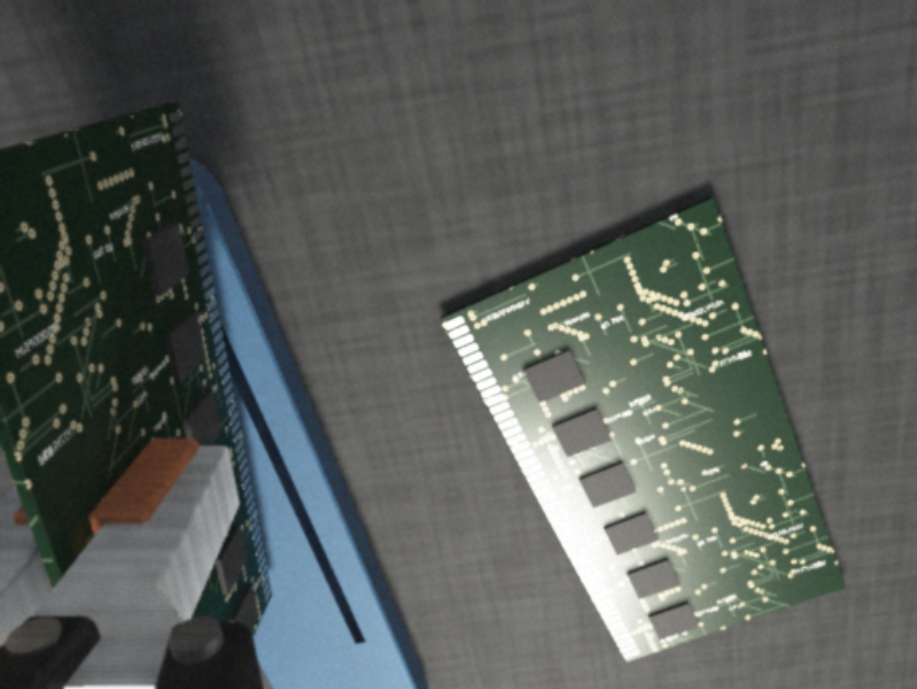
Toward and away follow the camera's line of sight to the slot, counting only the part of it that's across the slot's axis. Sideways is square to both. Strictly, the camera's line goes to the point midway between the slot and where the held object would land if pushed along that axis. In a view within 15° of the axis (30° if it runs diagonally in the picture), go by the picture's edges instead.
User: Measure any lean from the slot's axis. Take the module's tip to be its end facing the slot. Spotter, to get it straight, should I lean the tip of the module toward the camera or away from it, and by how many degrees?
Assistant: Away from the camera, 1.6°
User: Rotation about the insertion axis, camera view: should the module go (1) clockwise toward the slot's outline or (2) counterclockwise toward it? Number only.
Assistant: 2
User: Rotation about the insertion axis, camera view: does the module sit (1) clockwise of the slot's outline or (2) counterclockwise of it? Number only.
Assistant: 1
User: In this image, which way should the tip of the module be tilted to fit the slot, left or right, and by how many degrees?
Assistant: Left, 1.5 degrees
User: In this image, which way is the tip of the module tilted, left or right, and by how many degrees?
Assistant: Right, 1.5 degrees
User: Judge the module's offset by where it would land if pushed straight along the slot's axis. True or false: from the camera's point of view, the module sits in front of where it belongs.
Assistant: True
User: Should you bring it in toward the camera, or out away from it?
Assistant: Out away from it
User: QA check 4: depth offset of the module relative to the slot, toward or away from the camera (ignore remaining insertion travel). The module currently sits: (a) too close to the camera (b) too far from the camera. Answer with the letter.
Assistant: a
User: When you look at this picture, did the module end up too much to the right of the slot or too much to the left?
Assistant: left
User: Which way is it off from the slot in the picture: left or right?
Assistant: Left
